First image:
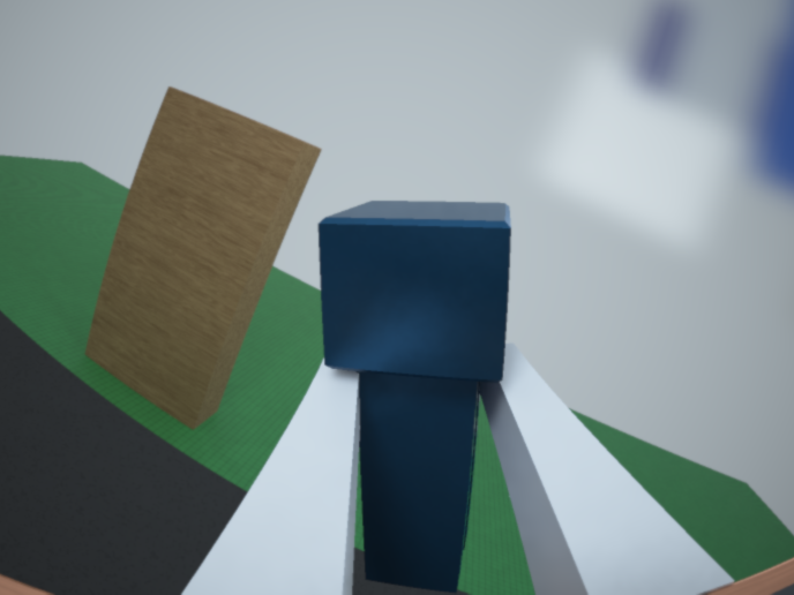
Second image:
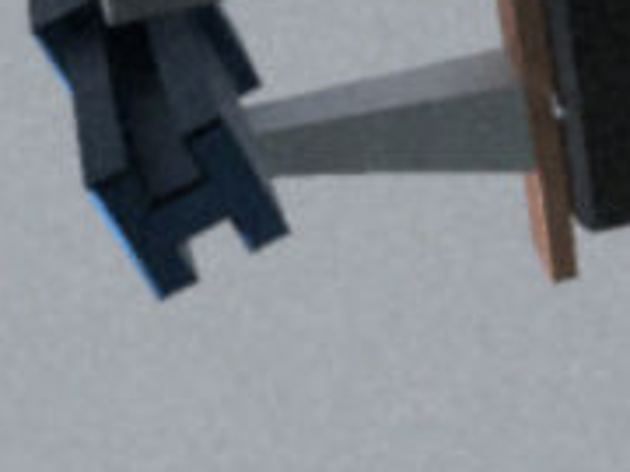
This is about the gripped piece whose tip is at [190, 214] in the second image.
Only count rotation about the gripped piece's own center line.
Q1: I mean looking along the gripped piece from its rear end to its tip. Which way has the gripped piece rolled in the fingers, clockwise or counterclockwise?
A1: Clockwise

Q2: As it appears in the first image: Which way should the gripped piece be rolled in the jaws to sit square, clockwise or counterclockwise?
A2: Counterclockwise
